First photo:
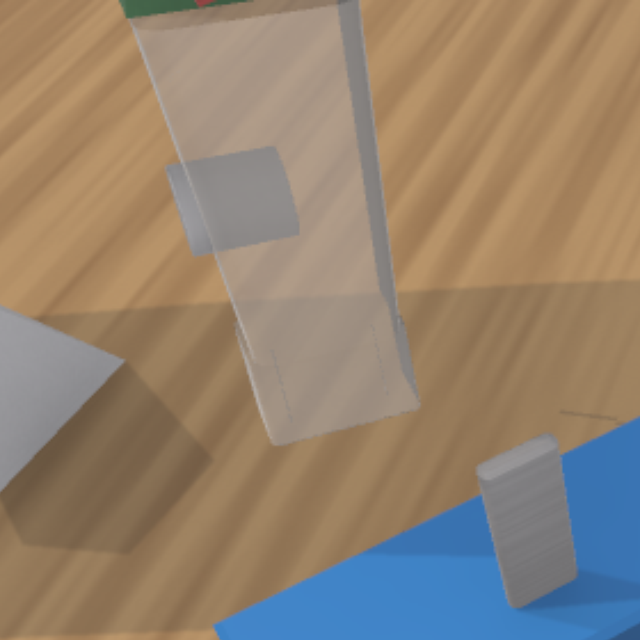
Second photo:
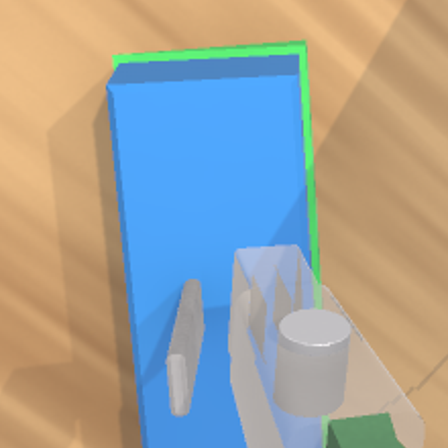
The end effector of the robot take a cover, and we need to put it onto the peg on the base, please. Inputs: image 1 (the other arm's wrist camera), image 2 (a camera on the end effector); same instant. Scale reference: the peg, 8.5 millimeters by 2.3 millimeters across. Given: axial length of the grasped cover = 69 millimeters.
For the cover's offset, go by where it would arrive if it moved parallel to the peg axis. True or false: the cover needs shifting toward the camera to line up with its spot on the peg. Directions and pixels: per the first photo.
True
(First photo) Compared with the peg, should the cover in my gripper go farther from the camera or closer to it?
It should go closer to the camera.
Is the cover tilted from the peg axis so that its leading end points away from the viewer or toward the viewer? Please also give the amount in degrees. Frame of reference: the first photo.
15° toward
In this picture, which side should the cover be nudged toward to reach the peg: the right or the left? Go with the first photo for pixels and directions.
It should be nudged toward the right.
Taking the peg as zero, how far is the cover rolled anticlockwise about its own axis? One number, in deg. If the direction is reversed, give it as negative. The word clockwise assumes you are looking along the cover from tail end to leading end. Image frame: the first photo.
-7
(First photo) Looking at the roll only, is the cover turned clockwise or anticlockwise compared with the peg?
clockwise
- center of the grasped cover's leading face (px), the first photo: (340, 408)
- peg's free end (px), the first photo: (516, 452)
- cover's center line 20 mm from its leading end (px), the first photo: (292, 214)
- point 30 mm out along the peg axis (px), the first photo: (470, 213)
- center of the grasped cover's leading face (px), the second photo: (262, 296)
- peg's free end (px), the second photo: (177, 387)
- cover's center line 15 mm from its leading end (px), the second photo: (292, 362)
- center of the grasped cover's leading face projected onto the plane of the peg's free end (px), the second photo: (263, 286)
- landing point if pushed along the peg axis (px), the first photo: (348, 430)
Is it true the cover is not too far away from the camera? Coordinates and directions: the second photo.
Yes
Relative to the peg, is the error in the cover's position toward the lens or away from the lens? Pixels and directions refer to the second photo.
Toward the lens
